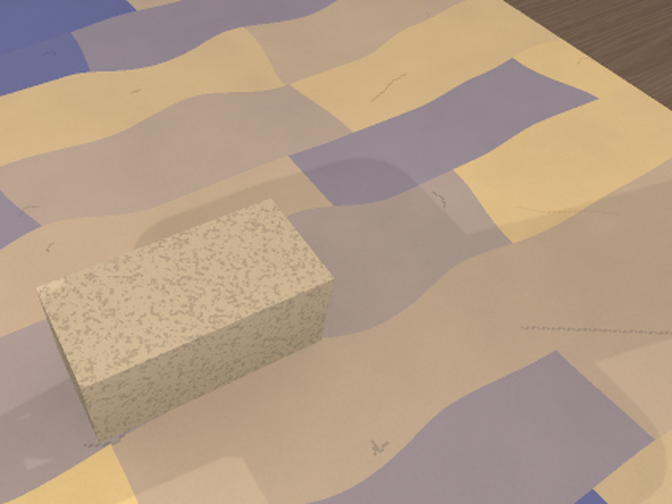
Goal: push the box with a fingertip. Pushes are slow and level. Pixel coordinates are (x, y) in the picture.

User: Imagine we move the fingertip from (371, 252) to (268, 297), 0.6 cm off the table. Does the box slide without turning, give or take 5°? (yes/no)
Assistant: yes
